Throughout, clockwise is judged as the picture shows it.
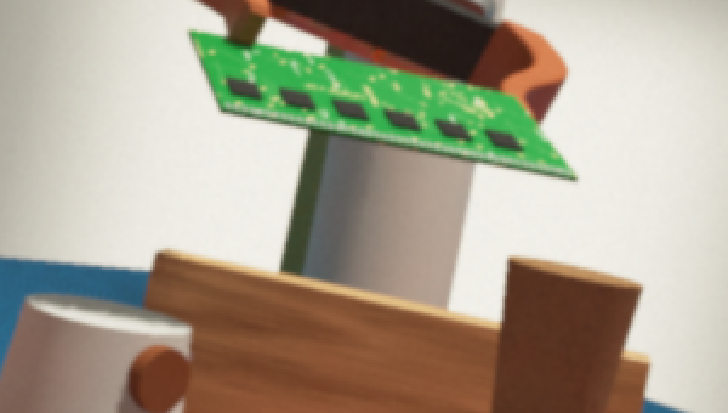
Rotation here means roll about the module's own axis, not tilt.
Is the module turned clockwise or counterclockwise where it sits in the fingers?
Counterclockwise
